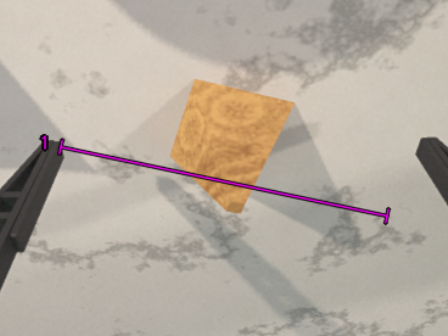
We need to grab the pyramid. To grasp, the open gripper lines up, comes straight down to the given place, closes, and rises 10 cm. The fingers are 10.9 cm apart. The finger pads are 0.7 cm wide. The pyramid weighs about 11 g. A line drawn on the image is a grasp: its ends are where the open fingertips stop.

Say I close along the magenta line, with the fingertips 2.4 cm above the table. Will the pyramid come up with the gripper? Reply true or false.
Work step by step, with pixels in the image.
Open fingertips: (60, 147) and (387, 216)
Way in: clear.
The fingers overlap it by 1.1 cm from their tips.
Width at the pads: 1.3 cm
Once gripped, the pads press on it about 25° from head-on.
Weight: about 11 g
Center of mass: (231, 148), 0.2 cm horizontally from the middle of where it's gripped
The pads can hold that.
Answer: true
